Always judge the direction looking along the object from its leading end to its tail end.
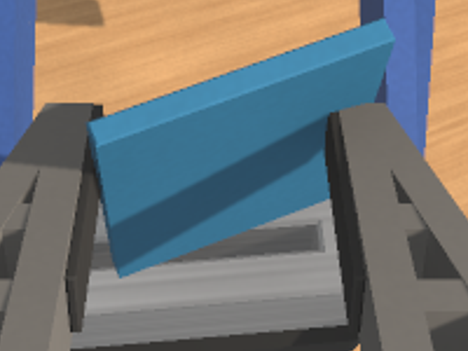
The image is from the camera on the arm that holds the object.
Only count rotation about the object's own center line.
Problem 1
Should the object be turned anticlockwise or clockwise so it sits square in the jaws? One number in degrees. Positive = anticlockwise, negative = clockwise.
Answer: 22.3
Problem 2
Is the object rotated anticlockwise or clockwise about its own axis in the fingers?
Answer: Clockwise
